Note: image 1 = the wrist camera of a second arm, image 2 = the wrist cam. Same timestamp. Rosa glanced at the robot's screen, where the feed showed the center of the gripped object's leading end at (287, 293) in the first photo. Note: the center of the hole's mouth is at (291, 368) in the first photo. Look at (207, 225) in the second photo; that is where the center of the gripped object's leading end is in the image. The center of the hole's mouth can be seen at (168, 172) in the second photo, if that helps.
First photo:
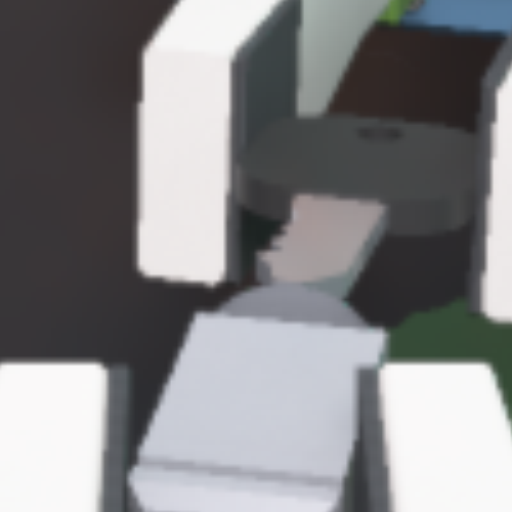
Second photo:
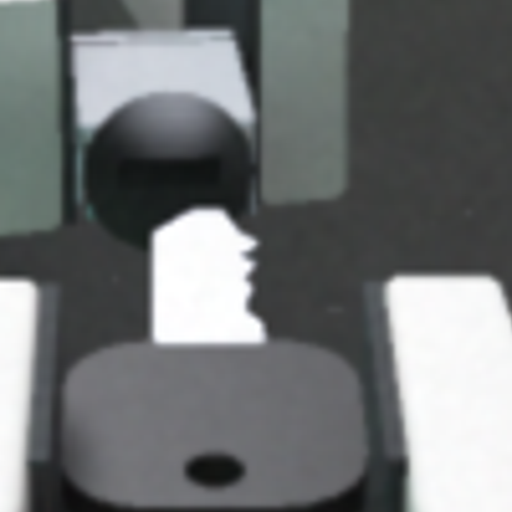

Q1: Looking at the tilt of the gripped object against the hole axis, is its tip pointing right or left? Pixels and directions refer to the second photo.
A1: right
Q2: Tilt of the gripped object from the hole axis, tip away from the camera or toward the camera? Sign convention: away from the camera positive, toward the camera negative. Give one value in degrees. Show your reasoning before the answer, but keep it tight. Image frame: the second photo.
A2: Tip at (207, 225)
30 mm back along its center line: (213, 450)
If it were straight, that would be at (241, 400)
The difference has a component of 46.4 px away from the camera
At about 13.83 px/mm, that's 46.4 / 13.83 = 3.4 mm
Its back end leans asin(3.4 / 30) = 7° that way, so its tip points toward the camera
Answer: -7
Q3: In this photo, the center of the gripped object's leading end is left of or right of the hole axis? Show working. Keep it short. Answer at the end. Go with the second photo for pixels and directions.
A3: Tip at (207, 225), hole at (168, 172)
Gap along the axis ≈ 11.0 mm
Pushed straight in, it lands at (196, 172)
Its miss has a component of 27.8 px right
Scale that way ≈ 12.79 px/mm
Offset = 27.8 / 12.79 = 2.2 mm
Answer: right
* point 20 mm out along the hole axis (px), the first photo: (335, 240)
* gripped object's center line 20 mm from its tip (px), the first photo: (343, 206)
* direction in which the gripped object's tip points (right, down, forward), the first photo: [-0.25, 0.33, -0.91]
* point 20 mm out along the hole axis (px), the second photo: (185, 273)
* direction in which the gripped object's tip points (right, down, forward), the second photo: [-0.01, -0.47, 0.88]
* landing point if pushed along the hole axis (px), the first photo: (261, 366)
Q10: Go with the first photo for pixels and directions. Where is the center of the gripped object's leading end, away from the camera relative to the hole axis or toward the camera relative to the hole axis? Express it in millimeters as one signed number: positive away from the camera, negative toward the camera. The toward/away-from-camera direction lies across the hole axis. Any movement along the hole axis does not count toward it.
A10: 0.7
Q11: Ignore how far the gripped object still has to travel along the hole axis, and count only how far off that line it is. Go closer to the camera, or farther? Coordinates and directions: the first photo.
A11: Closer.
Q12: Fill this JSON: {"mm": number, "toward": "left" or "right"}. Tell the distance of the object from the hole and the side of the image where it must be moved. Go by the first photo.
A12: {"mm": 2.1, "toward": "right"}
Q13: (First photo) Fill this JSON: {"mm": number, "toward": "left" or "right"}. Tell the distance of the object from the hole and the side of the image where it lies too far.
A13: {"mm": 2.1, "toward": "left"}
